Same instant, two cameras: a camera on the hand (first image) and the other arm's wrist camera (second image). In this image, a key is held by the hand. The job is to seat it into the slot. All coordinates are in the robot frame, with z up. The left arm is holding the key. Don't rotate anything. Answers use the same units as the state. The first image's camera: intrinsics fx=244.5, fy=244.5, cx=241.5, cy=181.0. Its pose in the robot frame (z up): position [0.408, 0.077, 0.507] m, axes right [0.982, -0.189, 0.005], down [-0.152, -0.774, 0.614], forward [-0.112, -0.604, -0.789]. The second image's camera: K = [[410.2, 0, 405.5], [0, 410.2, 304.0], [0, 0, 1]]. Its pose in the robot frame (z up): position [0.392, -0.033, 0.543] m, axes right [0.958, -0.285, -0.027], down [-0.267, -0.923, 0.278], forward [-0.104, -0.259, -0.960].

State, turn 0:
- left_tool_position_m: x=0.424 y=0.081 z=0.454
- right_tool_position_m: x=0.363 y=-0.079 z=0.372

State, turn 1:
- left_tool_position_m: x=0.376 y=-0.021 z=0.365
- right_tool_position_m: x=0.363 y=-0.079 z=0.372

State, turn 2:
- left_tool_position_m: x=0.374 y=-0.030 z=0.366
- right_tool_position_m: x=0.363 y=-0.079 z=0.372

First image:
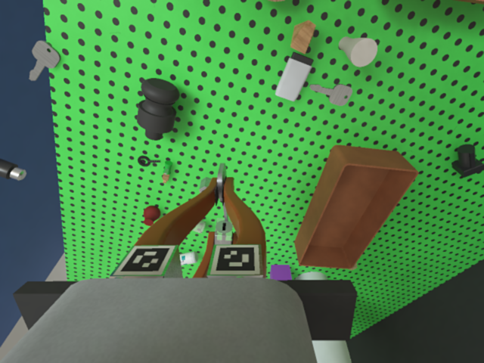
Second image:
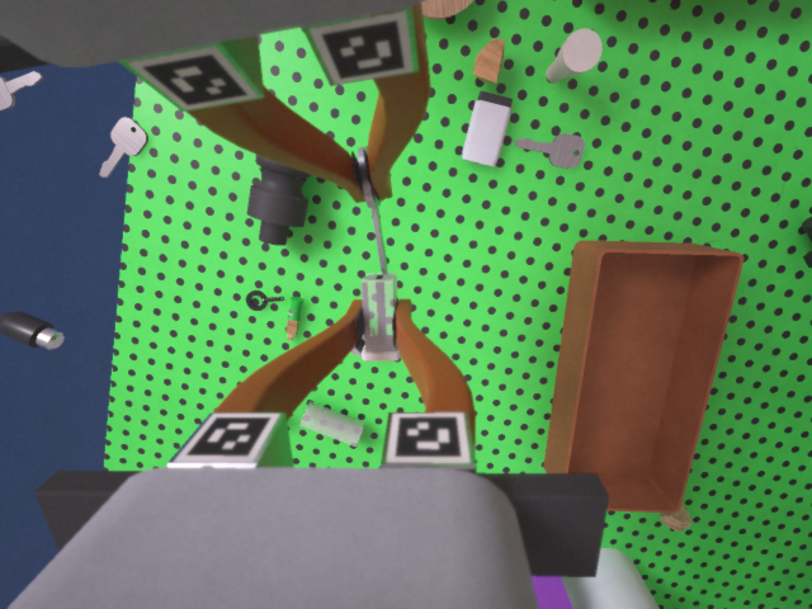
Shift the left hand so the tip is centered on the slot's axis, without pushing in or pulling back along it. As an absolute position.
x=0.372 y=-0.029 z=0.372
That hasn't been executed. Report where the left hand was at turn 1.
x=0.376 y=-0.021 z=0.365
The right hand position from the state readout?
x=0.363 y=-0.079 z=0.372
